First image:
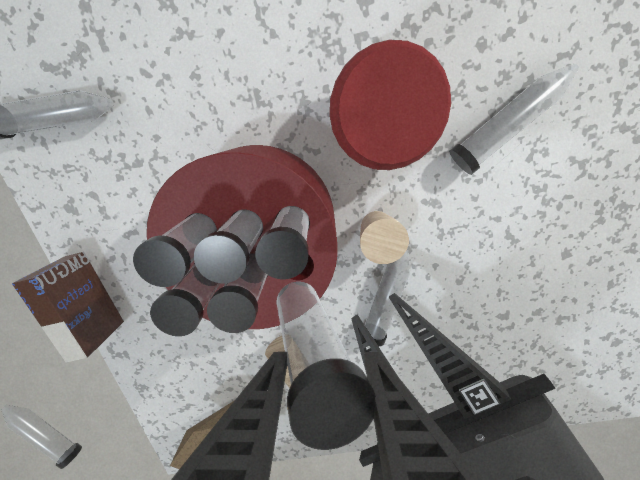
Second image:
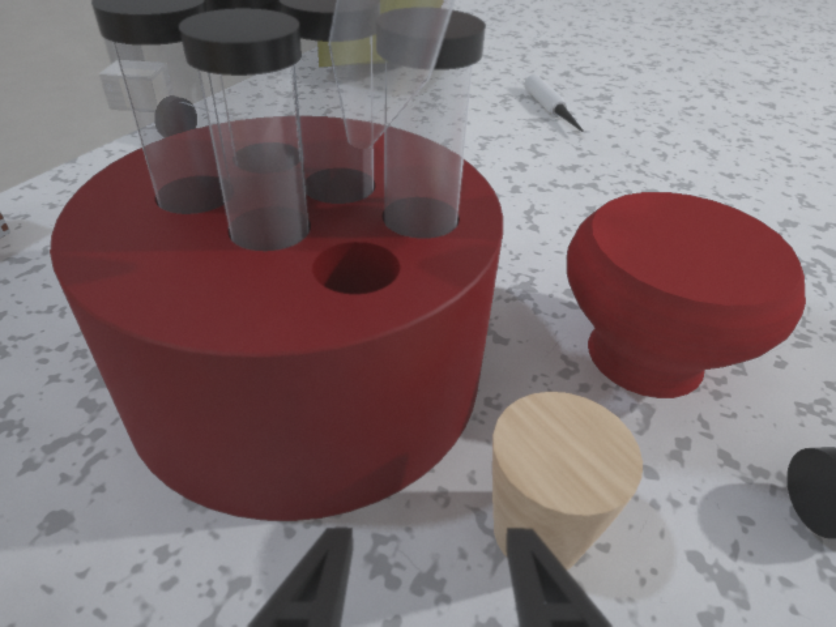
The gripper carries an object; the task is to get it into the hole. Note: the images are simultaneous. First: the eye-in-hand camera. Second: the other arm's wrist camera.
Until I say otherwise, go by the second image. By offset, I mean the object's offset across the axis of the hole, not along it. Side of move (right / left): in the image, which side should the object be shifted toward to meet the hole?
Left

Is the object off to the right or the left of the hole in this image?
The right

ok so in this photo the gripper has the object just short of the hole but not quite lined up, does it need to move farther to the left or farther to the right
farther to the left

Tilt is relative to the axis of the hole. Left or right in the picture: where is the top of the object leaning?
Right

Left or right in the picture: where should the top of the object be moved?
Left

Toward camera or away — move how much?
1.4 mm toward the camera.

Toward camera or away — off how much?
1.4 mm away from the camera.

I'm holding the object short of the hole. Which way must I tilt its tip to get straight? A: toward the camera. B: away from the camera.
A

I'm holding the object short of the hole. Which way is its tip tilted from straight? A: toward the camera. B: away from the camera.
B
